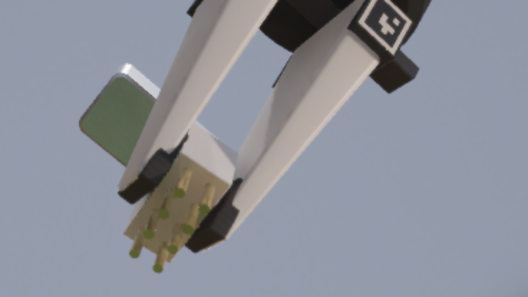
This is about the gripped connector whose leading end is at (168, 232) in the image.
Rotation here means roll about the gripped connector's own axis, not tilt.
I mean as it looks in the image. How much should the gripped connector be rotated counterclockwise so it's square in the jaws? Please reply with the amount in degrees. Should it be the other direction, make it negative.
-5.5

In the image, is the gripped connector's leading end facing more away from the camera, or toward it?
toward
